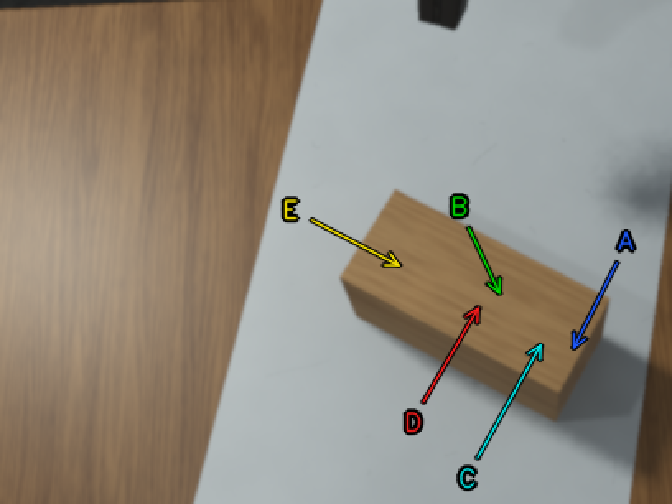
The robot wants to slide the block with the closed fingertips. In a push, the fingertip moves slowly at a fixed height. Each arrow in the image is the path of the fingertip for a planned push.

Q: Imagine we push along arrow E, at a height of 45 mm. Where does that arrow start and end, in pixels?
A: From (311, 220) to (398, 265)

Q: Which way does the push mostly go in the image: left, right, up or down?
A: right

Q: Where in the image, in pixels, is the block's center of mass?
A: (476, 307)

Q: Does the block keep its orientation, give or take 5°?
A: Yes.
